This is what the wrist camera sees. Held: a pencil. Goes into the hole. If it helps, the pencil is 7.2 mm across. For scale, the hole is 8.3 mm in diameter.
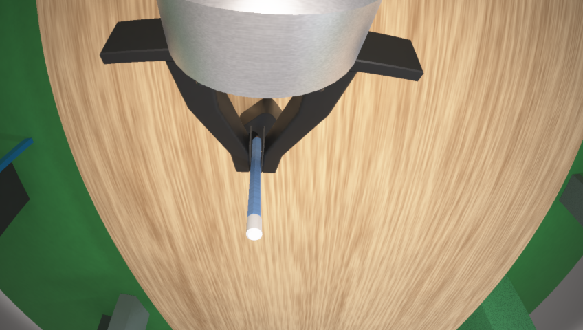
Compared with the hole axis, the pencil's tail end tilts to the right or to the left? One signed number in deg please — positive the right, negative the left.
2
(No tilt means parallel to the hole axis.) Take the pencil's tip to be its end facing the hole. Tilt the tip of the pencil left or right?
Right
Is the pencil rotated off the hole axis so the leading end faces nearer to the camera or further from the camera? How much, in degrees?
7° further
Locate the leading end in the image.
[257, 136]
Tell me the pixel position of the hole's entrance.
[253, 135]
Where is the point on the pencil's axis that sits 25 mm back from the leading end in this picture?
[256, 147]
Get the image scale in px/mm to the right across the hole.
1.2
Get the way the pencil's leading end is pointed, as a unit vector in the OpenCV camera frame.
[-0.10, -0.44, 0.89]
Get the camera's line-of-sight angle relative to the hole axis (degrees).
27
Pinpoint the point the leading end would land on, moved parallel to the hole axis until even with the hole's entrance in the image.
[257, 136]
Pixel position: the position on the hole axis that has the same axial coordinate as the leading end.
[253, 136]
